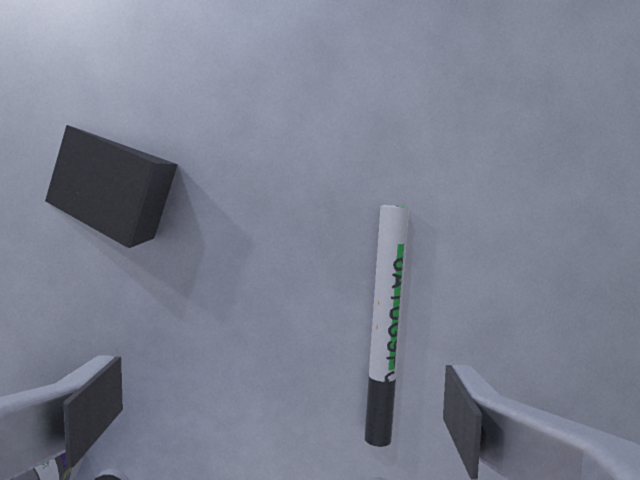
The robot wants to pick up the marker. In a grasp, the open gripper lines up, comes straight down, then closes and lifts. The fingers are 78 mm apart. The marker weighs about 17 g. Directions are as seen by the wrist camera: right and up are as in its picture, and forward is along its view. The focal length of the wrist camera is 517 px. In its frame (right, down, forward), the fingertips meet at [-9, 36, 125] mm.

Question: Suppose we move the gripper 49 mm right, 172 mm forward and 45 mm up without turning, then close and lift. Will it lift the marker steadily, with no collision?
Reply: Yes.

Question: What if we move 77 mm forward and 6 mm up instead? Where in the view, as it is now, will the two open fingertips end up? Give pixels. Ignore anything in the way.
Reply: [197, 313] and [396, 318]

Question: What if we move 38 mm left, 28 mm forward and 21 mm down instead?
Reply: [29, 426] and [291, 433]

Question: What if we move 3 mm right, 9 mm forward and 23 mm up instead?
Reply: [147, 286] and [447, 293]

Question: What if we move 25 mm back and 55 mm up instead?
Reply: [74, 137] and [474, 145]

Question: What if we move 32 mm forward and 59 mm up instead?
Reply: [162, 162] and [418, 167]

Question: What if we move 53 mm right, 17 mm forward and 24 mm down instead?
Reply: [339, 452] and [623, 460]
